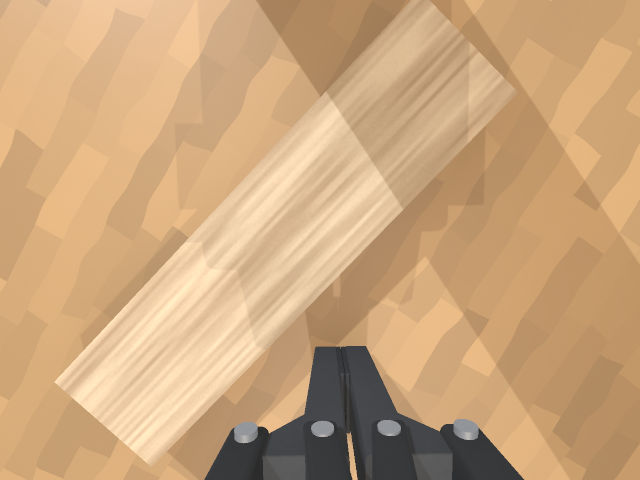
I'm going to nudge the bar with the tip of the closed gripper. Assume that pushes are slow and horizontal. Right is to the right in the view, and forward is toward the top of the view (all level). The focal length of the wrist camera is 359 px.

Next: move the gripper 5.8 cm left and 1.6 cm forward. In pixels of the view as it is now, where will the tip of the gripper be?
(168, 326)

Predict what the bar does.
It slides, and turns clockwise by about 25° (seen from above).

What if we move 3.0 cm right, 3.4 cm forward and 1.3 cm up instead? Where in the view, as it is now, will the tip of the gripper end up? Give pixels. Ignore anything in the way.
(445, 279)
